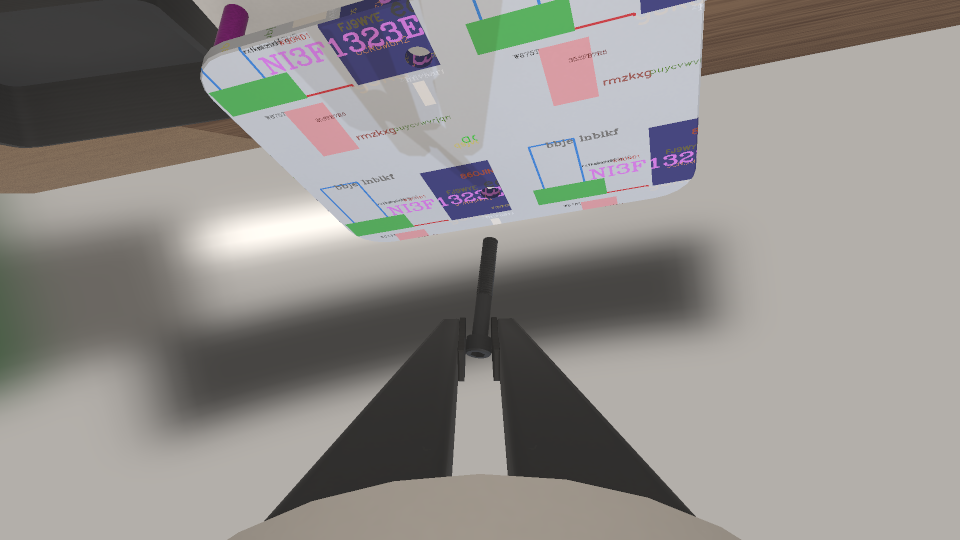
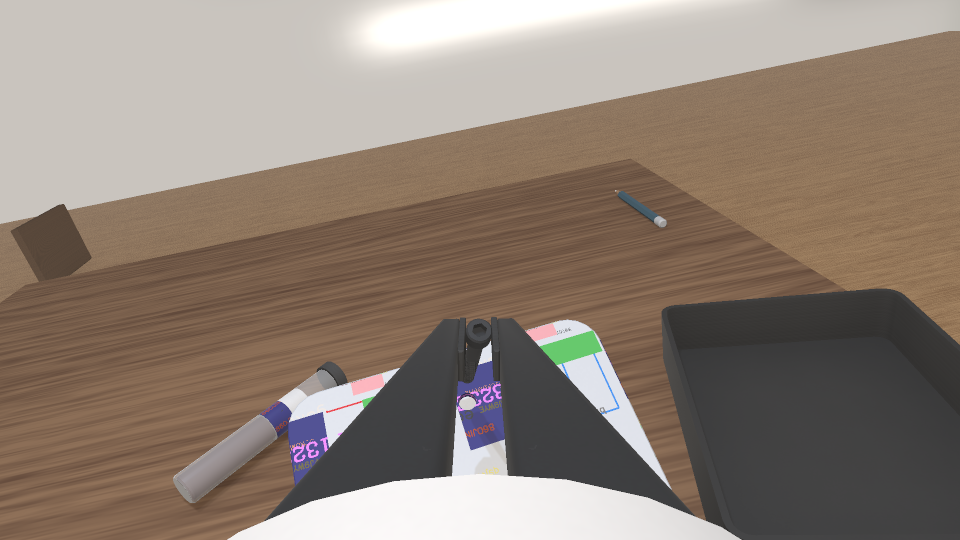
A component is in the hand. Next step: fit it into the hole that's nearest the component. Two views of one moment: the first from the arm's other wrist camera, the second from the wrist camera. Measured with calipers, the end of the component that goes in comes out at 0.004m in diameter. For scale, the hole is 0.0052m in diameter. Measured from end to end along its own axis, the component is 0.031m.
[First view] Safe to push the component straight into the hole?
No. Tilt the component's rear end 7° right, pivoting on its leading end. Move the component 3 mm toward the camera. Then guide it straight in.
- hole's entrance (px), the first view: [490, 192]
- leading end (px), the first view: [490, 240]
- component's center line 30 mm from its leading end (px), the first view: [478, 351]
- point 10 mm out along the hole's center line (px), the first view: [491, 225]
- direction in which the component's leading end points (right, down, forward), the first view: [0.10, -0.88, 0.46]
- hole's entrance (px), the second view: [467, 401]
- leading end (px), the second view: [467, 376]
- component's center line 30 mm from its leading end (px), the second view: [479, 331]
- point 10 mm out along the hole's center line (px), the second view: [466, 389]
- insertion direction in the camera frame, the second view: [0.00, 0.53, 0.85]
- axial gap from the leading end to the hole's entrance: 13 mm
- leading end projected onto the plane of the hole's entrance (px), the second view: [468, 393]
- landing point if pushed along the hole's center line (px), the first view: [489, 198]

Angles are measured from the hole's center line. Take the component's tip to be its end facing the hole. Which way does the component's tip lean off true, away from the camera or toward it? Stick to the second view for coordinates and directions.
Away

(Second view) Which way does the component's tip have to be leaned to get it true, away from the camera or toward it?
Toward
